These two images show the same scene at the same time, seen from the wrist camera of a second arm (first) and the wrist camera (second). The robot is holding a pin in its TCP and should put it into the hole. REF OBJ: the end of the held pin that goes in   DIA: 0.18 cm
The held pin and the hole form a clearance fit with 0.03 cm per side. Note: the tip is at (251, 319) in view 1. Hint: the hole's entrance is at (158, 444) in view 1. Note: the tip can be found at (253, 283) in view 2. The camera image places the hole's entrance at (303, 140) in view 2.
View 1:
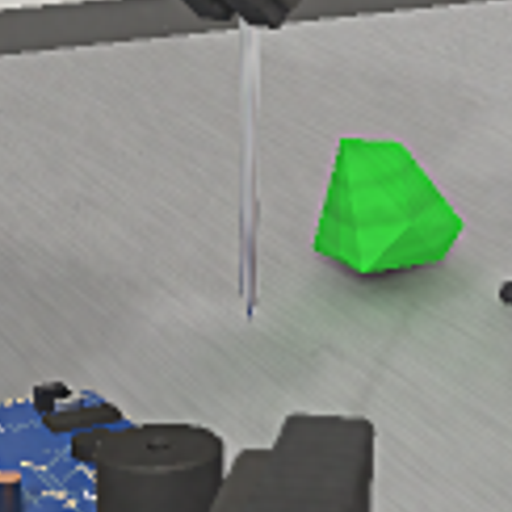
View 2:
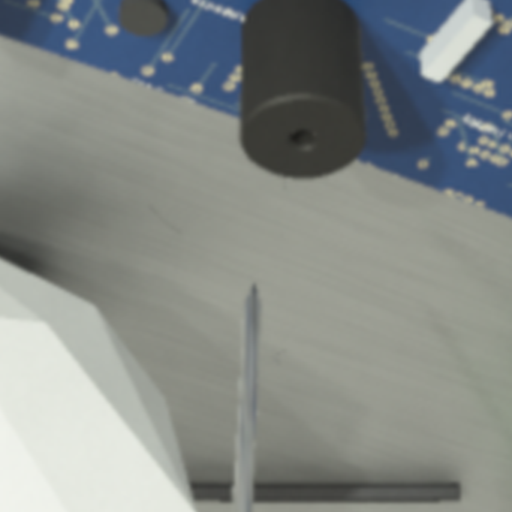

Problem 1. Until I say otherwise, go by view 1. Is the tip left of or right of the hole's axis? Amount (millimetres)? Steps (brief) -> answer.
Tip at (251, 319), hole at (158, 444)
Gap along the axis ≈ 11.5 mm
Pushed straight in, it lands at (254, 425)
Its miss has a component of 96.4 px right
Scale that way ≈ 9.82 px/mm
Offset = 96.4 / 9.82 = 9.8 mm
Final answer: 9.8 mm right

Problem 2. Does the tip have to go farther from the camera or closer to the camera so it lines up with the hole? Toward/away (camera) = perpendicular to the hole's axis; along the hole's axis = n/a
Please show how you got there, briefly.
View 1: tip at (251, 319), hole at (158, 444)
View 2: tip at (253, 283), hole at (303, 140)
Let g be the gap along the axis, d the offset away from view 1's camera, and s the offset to the right in view 1
s ≈ 9.8 mm
In view 1 it looks 12.1 mm out along the axis: 0.94 g + 0.35 d - 0.01 s = 12.1
In view 2 it looks -5.3 mm across the axis (right is positive): 0.62 d - 0.79 s = -5.3
Solving: g = 11.5 mm, d = 3.9 mm
Final answer: closer
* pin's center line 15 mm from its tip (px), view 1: (250, 178)
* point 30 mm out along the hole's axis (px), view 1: (147, 157)
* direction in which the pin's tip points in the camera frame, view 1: [-0.01, 0.98, 0.20]
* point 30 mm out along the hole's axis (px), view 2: (304, 387)
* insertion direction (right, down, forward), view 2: [0.08, -0.81, 0.57]
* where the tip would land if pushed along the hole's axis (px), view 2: (255, 197)
